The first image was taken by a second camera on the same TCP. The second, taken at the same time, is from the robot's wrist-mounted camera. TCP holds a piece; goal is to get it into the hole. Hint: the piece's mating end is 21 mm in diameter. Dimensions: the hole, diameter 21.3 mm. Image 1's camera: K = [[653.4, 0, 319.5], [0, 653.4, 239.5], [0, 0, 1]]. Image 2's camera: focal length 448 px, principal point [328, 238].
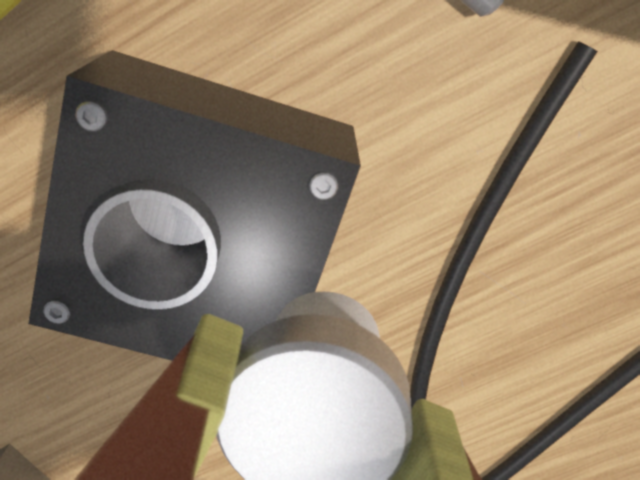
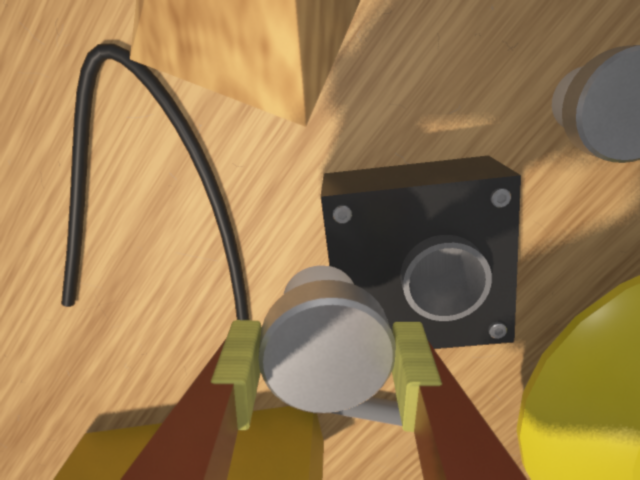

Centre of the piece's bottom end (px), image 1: [325, 339]
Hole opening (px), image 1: [150, 252]
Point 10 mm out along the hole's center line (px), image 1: [136, 277]
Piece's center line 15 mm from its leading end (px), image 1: [318, 386]
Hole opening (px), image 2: [447, 283]
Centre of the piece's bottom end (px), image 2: [320, 298]
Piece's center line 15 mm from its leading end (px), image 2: [324, 330]
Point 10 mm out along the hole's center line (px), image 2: [455, 300]
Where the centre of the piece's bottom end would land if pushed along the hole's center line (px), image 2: [321, 284]
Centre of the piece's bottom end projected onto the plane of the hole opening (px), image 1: [325, 315]
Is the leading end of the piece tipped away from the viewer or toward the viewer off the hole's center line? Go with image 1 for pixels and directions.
Away
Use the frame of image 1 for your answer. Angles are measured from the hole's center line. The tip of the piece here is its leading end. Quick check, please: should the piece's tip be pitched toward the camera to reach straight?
Yes
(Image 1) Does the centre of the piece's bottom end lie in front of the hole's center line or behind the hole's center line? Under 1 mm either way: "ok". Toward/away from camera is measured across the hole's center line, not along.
Behind
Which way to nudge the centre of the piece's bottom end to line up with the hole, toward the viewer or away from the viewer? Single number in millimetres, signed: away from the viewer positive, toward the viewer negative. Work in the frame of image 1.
-5.6
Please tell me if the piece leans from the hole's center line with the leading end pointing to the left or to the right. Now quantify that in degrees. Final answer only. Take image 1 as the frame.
Right, 6°
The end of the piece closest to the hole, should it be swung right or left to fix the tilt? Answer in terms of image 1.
It should be swung left.
